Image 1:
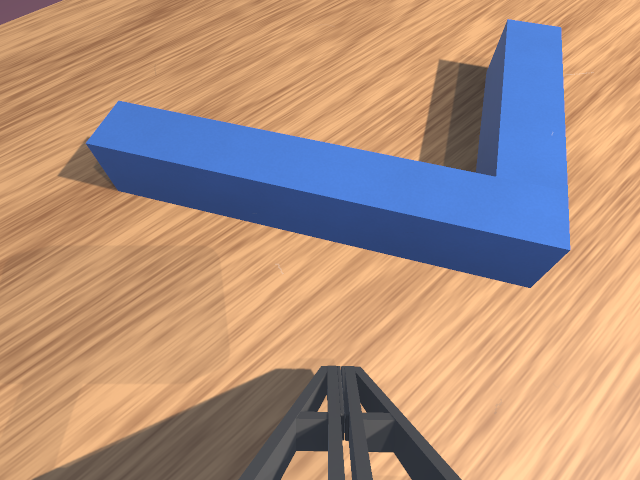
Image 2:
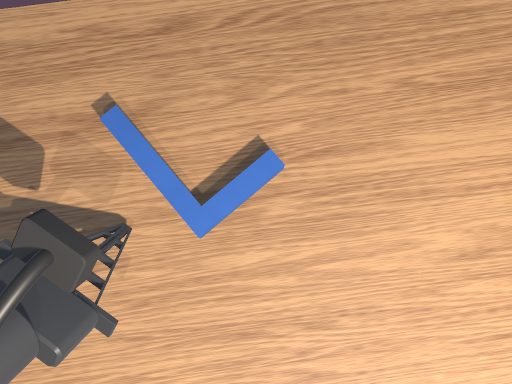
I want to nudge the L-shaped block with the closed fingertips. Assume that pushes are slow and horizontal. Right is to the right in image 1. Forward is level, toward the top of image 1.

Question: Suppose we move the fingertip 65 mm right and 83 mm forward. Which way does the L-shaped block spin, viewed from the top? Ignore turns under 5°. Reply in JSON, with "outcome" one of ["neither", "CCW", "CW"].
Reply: {"outcome": "CCW"}

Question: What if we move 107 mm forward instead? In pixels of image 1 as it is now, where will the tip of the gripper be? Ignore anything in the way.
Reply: (333, 108)

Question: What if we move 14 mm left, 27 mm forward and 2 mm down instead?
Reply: (294, 291)
